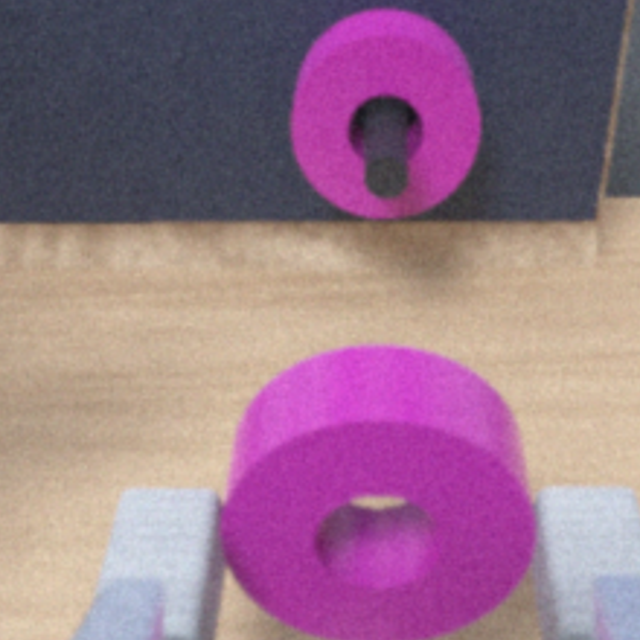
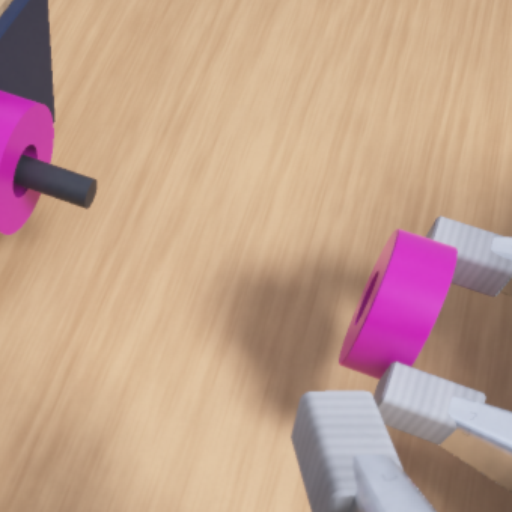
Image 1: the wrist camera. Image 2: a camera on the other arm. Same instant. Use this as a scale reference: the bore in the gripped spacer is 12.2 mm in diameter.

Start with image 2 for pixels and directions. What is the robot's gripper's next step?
It's lined up and straight, so slide it straight on.

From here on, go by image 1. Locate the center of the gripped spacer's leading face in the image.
[378, 463]

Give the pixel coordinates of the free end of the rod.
[386, 178]

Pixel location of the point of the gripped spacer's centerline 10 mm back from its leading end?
[378, 531]

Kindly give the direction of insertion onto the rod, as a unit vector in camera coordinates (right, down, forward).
[0.00, -0.67, 0.74]

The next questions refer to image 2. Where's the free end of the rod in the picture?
[91, 194]

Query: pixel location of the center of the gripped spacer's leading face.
[366, 297]

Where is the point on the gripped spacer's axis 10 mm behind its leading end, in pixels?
[414, 314]

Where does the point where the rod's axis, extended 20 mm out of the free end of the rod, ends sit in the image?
[174, 222]

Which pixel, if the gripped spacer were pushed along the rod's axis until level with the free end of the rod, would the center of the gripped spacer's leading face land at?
[88, 201]

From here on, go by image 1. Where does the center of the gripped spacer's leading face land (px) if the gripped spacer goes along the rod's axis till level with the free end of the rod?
[377, 184]

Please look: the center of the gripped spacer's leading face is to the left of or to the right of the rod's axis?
left

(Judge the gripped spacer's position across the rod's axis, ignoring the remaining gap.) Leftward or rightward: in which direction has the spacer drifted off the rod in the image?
Leftward
